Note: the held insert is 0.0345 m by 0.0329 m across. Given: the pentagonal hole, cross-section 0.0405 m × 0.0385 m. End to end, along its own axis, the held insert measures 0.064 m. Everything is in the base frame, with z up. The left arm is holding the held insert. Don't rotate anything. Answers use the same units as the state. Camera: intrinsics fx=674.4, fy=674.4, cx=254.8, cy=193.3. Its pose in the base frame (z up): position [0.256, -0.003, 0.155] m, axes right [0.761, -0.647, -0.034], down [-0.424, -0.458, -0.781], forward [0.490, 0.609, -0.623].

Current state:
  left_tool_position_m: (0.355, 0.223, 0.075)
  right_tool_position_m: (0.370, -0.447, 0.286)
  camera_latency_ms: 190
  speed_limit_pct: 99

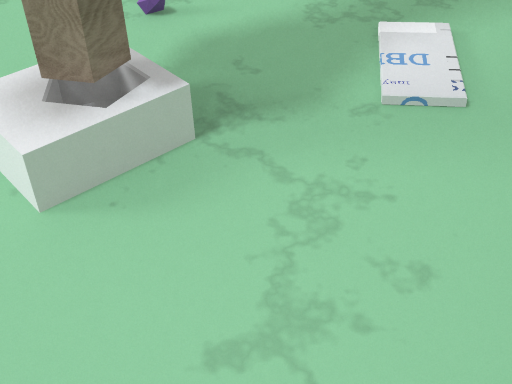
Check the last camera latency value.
190 ms

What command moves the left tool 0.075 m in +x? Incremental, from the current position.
(0.075, 0.000, 0.000)

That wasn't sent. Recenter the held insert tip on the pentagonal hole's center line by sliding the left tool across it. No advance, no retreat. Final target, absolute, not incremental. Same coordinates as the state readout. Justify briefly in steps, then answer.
Now at (0.355, 0.223, 0.075)
Move by (0.001, -0.002, 0.000)
x: 0.355 + 0.001 = 0.356
y: 0.223 - 0.002 = 0.221
z: 0.075 + 0.000 = 0.075
So: (0.356, 0.221, 0.075)
